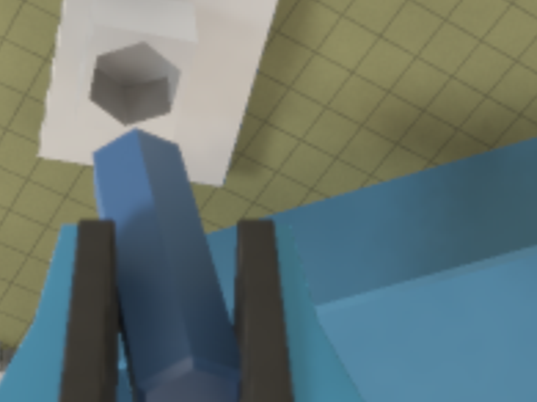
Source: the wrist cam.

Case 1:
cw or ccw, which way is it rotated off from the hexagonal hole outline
ccw
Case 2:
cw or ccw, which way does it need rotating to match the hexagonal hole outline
cw
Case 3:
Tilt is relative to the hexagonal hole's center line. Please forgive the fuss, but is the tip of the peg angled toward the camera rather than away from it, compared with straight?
Yes
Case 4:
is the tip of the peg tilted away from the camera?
no
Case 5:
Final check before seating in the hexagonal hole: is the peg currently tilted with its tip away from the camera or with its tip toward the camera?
It is tilted with its tip 2° toward the camera.
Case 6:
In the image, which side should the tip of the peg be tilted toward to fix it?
Right
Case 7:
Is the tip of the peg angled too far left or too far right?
Too far left
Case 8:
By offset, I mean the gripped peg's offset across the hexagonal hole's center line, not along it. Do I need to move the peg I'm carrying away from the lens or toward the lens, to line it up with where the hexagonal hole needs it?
I need to move it toward the lens.
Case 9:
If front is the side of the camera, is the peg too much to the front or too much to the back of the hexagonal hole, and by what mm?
Too much to the back, 2 mm.
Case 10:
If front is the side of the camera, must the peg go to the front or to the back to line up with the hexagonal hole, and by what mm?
To the front, 2 mm.
